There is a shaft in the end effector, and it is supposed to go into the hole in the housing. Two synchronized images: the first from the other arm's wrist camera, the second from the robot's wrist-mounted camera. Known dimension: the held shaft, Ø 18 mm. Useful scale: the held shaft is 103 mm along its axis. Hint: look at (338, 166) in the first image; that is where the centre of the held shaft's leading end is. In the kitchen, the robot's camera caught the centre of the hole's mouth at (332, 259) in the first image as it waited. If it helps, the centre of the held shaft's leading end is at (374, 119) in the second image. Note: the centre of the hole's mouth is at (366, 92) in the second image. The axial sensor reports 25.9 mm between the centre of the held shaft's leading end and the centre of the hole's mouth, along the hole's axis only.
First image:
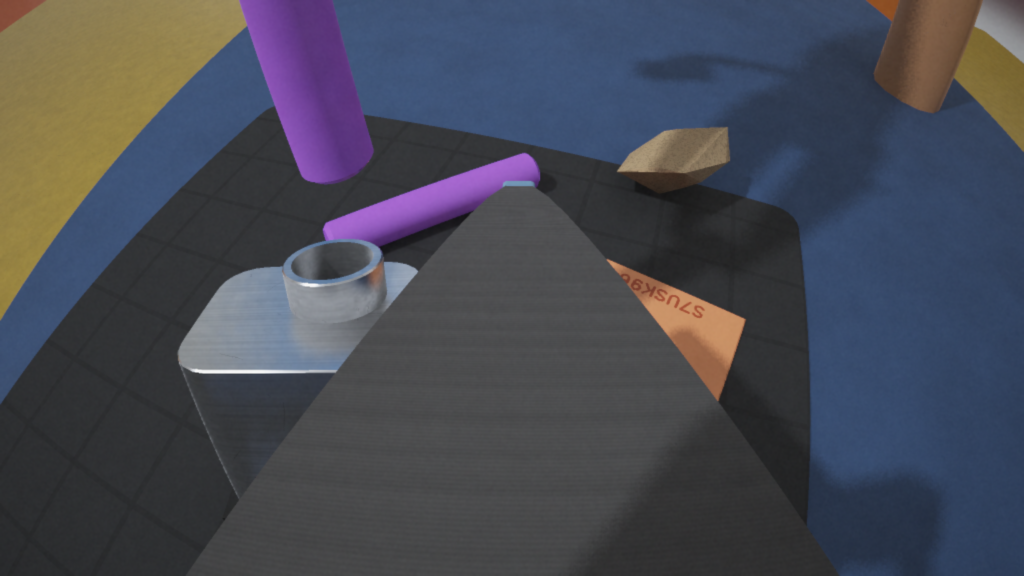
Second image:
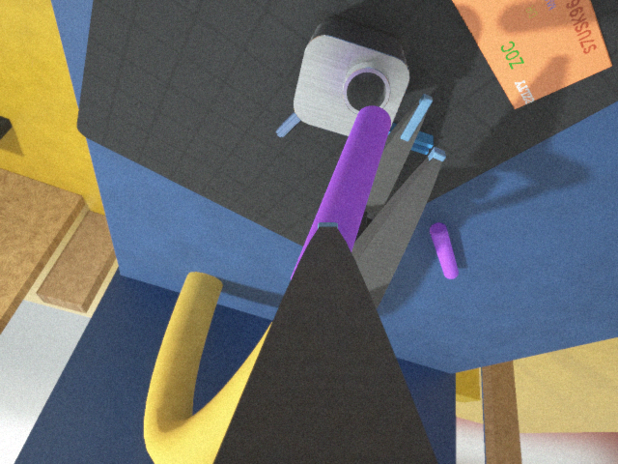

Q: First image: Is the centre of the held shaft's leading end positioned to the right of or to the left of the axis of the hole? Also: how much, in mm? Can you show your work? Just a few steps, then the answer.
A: Tip at (338, 166), hole at (332, 259)
Gap along the axis ≈ 25.9 mm
Pushed straight in, it lands at (351, 264)
Its miss has a component of 18.4 px to the right
Scale that way ≈ 3.84 px/mm
Offset = 18.4 / 3.84 = 4.8 mm
Answer: right, 4.8 mm

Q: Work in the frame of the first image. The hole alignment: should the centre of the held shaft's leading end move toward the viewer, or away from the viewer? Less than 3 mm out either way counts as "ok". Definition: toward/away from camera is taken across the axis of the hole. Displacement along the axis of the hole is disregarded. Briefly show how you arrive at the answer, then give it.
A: The first image: tip at (338, 166), hole at (332, 259)
The second image: tip at (374, 119), hole at (366, 92)
Let g be the gap along the axis, d the offset away from the first image's camera, and s the offset to the right in the first image
s ≈ 4.8 mm
In the first image it looks 21.4 mm out along the axis: 0.91 g + 0.42 d - 0.01 s = 21.4
In the second image it looks 12.7 mm out along the axis: 0.31 g - 0.95 d + 0.06 s = 12.7
Solving: g = 25.7 mm, d = -4.7 mm
Answer: away

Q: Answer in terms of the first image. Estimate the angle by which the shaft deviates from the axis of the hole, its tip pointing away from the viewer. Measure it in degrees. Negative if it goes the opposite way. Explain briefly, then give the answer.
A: If it were straight, the shaft would be seen about 74° from end-on
It's seen about 61° from end-on
Its rear end leans 74 - 61 = 13° toward the viewer, so its tip points away from the viewer
Answer: 13

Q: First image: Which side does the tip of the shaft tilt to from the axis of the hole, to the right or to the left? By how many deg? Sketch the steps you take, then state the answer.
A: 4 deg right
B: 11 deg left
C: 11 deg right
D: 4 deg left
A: Tip at (338, 166)
30 mm back along its center line: (301, 50)
If it were straight, that would be at (328, 39)
The difference has a component of 27.2 px to the left
At about 4.62 px/mm, that's 27.2 / 4.62 = 5.9 mm
Its rear end leans asin(5.9 / 30) = 11° that way, so its tip points to the right
Answer: C

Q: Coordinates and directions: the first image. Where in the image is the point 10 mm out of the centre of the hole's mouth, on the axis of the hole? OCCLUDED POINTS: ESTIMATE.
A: (326, 224)

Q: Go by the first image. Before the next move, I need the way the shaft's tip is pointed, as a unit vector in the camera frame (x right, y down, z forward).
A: [0.10, 0.69, 0.72]

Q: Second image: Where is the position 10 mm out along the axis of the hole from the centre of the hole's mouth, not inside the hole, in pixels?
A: (366, 99)

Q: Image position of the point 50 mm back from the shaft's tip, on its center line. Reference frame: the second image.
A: (350, 186)

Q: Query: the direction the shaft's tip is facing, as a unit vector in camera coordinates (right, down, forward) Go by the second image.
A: [0.29, -0.76, 0.58]

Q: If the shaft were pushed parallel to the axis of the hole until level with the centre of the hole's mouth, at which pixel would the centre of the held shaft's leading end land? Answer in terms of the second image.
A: (374, 101)
